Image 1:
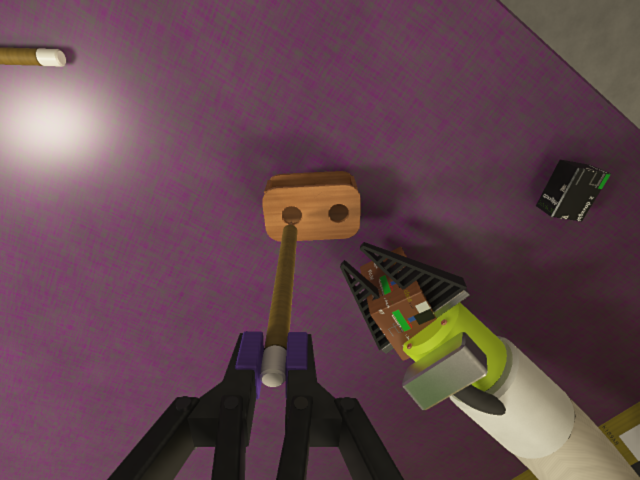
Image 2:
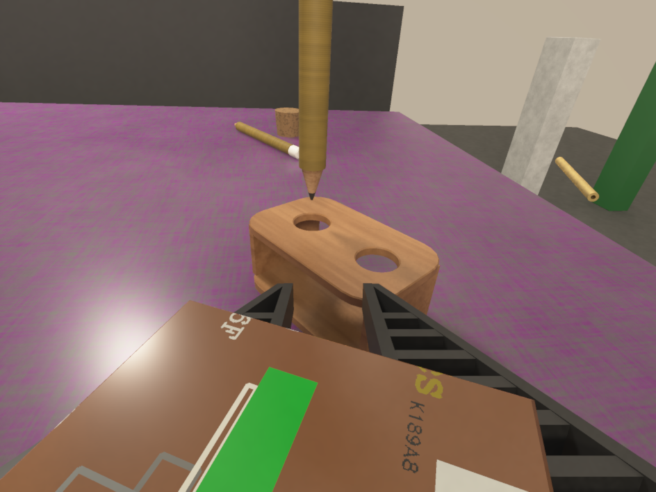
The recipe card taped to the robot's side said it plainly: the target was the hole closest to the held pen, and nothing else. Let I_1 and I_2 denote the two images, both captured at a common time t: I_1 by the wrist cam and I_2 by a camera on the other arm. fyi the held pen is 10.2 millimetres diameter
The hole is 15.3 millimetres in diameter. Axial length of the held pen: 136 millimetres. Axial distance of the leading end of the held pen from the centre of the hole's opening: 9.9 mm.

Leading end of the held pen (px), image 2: [311, 199]
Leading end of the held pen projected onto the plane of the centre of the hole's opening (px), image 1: [291, 216]
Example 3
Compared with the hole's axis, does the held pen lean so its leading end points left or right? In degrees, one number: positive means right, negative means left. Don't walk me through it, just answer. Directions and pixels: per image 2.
0
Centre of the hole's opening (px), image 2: [312, 221]
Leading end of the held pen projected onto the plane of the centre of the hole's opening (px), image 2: [311, 221]
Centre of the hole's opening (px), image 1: [291, 215]
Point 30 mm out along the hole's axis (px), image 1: [289, 234]
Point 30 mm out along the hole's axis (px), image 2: [314, 149]
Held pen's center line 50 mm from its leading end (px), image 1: [286, 259]
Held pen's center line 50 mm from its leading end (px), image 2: [314, 55]
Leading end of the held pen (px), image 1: [291, 222]
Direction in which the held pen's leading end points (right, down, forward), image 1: [-0.02, -0.49, 0.87]
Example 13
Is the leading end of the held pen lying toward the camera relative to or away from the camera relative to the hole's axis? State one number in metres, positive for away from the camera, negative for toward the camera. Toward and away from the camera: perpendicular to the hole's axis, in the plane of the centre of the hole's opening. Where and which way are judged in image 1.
+0.0005
